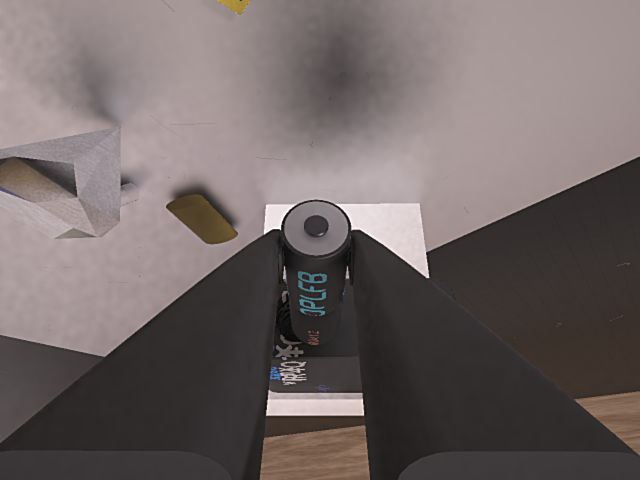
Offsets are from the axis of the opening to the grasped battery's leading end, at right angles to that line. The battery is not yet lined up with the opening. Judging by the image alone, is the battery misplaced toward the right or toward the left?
Toward the right

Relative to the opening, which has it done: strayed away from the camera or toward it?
toward

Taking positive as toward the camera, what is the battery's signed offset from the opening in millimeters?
+3 mm

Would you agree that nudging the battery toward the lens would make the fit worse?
Yes
